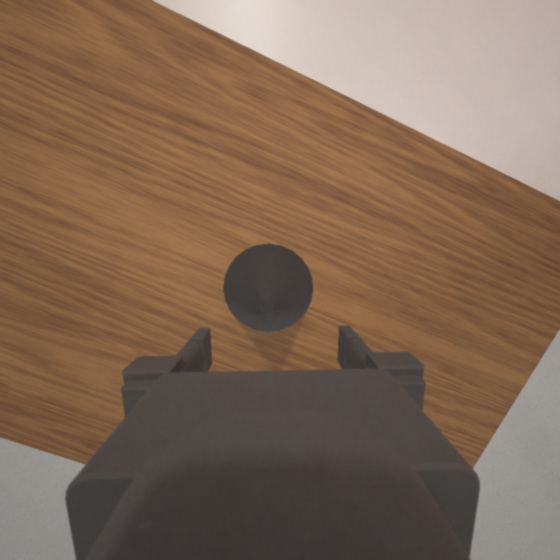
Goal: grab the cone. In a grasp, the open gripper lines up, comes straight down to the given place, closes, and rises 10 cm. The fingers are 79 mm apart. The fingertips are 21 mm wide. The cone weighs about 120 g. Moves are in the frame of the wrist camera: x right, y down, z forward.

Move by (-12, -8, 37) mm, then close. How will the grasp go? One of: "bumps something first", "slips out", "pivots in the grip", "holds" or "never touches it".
slips out

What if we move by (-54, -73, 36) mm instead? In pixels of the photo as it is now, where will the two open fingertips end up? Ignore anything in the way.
(154, 238) and (257, 238)

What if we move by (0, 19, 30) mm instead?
(222, 361) and (328, 359)

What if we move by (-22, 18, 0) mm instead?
(175, 374) and (302, 372)

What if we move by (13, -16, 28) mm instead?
(239, 313) and (346, 312)

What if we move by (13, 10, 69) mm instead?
(247, 336) and (334, 334)

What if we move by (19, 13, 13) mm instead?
(245, 359) and (361, 357)

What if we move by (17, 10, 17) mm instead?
(243, 353) and (356, 351)

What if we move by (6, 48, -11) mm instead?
(216, 433) and (352, 430)
